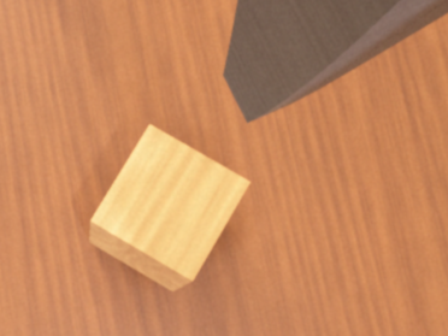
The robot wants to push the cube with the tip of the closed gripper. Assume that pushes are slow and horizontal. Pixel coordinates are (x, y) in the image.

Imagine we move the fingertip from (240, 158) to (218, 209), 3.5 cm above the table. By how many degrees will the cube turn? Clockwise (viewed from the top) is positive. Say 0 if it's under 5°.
25

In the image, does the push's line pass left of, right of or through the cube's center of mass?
Right of it

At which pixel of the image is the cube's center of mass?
(162, 214)

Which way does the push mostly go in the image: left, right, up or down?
down
